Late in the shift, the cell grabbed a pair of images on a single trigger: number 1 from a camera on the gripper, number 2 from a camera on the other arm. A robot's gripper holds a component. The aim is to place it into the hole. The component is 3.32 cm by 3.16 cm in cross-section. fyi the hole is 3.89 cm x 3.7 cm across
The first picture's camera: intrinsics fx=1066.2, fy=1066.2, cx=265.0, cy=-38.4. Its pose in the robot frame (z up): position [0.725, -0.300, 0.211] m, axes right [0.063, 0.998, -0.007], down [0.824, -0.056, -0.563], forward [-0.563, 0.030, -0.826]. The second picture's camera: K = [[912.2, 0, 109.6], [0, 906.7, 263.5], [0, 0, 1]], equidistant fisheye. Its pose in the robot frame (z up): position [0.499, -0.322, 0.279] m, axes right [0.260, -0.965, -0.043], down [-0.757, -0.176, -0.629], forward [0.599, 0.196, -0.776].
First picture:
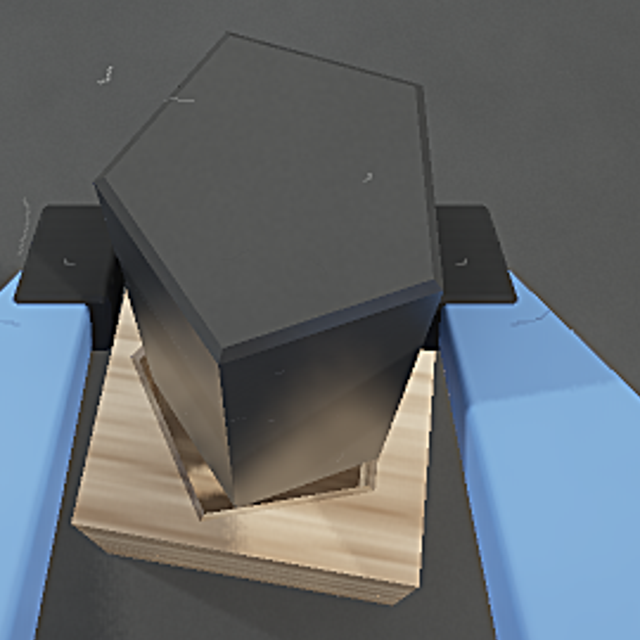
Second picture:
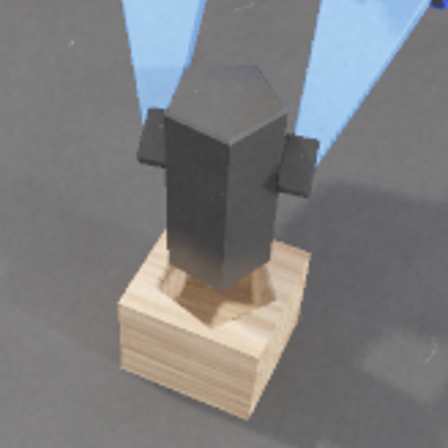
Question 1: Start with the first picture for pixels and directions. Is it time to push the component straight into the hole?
No. Tilt the component's upper end 2 deg toward the bottom of the picture, pivoting on its tip. Roll it 9 deg clockwise, as seen from its upper end. Move the component 3 mm toward the top of the picture. Then push it straight in.
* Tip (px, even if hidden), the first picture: (275,382)
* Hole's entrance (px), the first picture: (268,380)
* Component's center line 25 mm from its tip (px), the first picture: (277,326)
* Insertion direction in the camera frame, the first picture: [0.01, 0.56, 0.83]
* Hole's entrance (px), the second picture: (217,277)
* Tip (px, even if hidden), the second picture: (217,250)
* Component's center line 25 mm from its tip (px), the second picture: (220,200)
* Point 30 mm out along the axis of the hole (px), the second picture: (221,217)
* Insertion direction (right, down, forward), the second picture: [0.04, 0.63, 0.78]
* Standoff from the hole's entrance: 11 mm
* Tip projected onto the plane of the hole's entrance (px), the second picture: (216,270)
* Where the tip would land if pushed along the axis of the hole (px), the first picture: (275,398)

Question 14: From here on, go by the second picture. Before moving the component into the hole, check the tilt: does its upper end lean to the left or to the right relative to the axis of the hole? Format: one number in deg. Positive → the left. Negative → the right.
1

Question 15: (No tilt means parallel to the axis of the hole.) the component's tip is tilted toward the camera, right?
no

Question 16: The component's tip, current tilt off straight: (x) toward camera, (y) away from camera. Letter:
y
